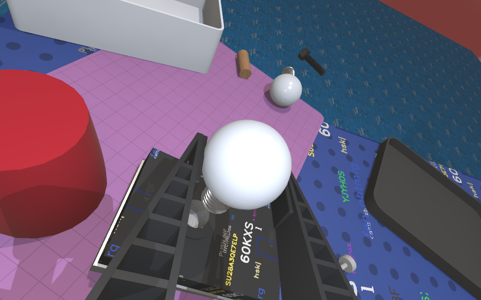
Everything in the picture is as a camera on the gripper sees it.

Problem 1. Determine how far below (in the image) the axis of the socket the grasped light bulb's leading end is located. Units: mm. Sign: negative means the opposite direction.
+2.5
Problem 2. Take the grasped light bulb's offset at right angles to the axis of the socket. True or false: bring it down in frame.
False
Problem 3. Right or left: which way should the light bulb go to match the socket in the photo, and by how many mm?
Right, 2.6 mm
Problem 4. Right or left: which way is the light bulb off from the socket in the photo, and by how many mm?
Left, 2.6 mm
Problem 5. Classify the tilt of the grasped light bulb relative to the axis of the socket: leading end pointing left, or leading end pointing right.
right
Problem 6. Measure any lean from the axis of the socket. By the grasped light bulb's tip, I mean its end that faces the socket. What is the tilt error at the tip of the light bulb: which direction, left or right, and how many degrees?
Right, 8°
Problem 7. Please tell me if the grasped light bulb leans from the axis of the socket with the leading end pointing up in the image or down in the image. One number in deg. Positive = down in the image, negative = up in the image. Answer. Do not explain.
+2
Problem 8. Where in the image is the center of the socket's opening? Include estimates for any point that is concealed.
[196, 213]
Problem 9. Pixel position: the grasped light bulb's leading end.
[215, 199]
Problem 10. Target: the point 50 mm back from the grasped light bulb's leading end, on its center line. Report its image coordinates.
[258, 150]
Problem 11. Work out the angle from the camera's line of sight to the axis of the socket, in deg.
29°
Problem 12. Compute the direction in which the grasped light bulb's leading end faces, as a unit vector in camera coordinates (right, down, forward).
[-0.40, 0.52, 0.75]
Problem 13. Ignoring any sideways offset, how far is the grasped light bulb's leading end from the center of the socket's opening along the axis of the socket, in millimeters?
31.9 mm
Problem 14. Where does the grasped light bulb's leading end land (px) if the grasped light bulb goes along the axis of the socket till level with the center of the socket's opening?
[192, 216]
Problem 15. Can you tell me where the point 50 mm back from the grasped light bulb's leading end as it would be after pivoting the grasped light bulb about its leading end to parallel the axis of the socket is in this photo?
[273, 158]
